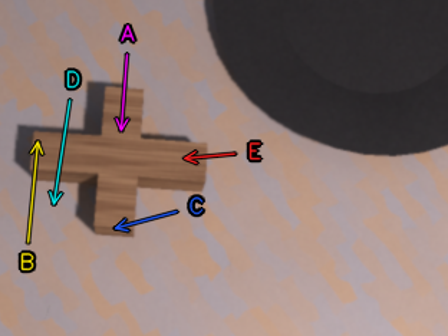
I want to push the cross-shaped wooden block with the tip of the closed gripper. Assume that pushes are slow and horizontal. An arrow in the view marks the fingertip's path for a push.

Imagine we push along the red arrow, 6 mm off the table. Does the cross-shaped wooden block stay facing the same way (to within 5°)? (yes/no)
yes
